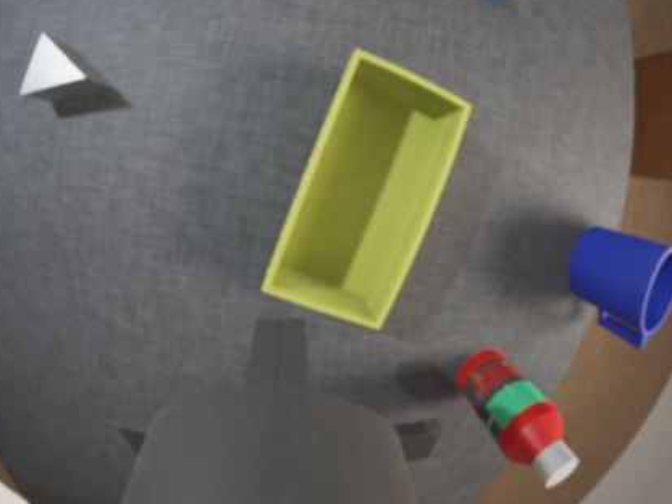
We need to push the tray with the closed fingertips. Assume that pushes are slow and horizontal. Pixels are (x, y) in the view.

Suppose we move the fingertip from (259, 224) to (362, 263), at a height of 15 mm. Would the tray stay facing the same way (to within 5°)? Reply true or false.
false
